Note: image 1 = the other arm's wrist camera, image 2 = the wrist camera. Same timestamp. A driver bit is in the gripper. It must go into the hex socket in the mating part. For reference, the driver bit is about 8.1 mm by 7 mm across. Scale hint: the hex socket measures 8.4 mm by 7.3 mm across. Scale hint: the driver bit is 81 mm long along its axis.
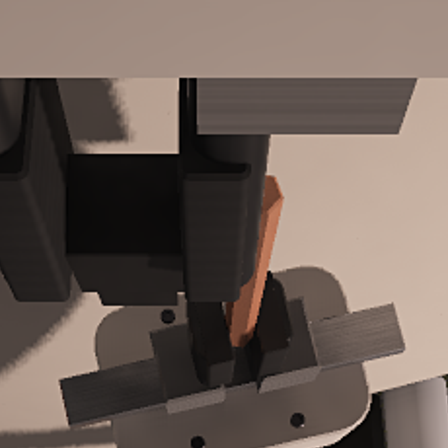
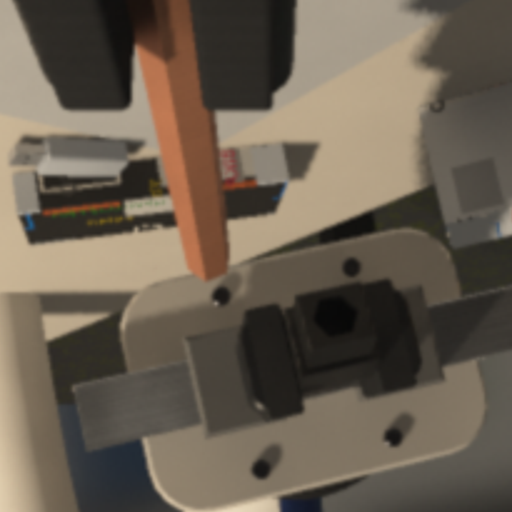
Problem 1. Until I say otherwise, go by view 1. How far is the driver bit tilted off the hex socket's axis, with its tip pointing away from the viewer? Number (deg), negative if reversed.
0
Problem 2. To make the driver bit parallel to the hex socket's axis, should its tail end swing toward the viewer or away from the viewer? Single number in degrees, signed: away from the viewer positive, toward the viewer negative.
0
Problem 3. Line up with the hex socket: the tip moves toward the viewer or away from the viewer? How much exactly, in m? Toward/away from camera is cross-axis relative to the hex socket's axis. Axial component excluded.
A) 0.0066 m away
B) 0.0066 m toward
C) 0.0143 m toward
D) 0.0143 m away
C
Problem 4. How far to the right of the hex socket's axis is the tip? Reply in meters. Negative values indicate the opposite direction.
0.0197
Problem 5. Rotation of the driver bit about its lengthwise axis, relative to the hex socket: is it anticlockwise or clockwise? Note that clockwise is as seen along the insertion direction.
Anticlockwise
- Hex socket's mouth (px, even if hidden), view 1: (141, 274)
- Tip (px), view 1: (260, 192)
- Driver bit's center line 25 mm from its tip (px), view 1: (250, 253)
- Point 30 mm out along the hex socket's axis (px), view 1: (154, 329)
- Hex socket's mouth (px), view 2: (335, 315)
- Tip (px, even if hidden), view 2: (209, 261)
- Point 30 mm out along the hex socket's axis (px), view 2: (350, 251)
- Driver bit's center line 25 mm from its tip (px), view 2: (199, 201)
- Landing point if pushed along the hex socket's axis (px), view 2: (209, 264)
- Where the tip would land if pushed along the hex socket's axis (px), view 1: (260, 188)
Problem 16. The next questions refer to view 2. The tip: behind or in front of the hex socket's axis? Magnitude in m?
0.0094 m behind
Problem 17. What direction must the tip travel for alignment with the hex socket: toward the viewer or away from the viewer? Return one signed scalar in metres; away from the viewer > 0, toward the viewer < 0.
-0.0094
